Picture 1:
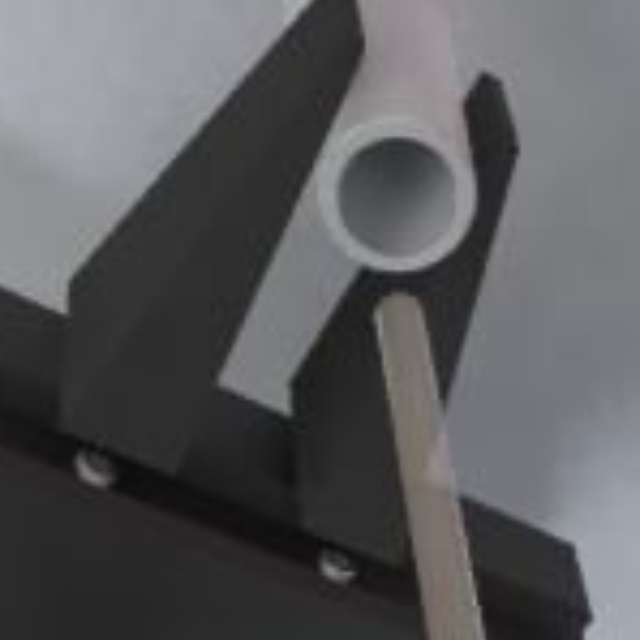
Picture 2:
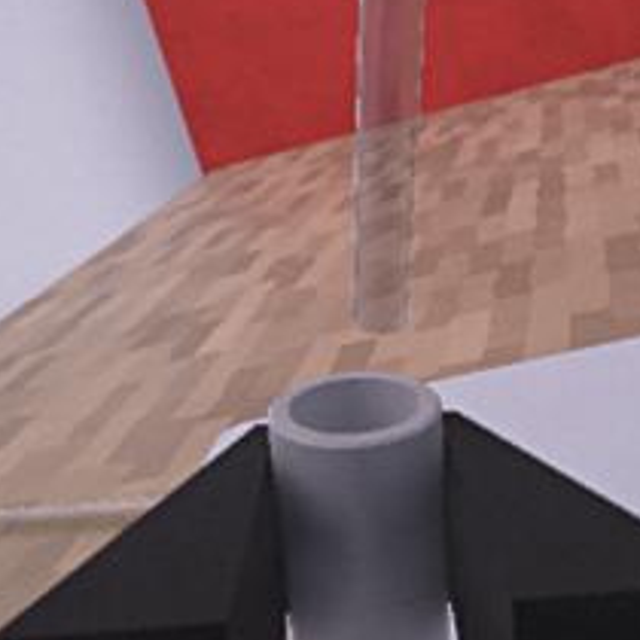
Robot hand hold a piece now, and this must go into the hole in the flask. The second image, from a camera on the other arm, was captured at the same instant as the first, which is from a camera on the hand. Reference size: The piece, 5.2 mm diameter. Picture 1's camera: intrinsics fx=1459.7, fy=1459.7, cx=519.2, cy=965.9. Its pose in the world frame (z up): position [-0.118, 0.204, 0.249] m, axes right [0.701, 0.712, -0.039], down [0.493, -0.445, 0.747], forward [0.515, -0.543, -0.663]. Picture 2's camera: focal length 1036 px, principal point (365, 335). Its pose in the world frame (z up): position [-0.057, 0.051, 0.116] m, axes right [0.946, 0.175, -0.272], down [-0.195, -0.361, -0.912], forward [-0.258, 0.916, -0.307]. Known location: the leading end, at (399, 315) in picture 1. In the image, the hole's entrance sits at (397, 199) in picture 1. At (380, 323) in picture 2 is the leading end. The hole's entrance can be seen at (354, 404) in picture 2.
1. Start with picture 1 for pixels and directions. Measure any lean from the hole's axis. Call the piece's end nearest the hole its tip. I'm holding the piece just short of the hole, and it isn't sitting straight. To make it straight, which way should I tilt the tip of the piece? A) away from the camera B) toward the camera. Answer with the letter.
A

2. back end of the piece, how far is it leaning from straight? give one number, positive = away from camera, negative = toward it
+5°

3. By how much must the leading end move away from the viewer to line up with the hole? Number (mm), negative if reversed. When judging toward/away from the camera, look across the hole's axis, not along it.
-6.9

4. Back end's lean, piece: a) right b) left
a

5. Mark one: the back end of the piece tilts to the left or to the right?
right
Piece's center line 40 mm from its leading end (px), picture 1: (447, 588)
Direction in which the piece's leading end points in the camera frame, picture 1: [-0.16, -0.88, 0.45]
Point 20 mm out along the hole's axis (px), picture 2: (340, 211)
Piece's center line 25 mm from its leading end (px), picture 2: (390, 42)
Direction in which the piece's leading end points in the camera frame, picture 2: [-0.03, 0.92, 0.40]
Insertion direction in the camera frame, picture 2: [0.06, 0.93, 0.36]
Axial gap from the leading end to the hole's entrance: 10.9 mm
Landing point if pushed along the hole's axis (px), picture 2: (386, 429)
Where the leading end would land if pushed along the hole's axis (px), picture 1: (392, 258)
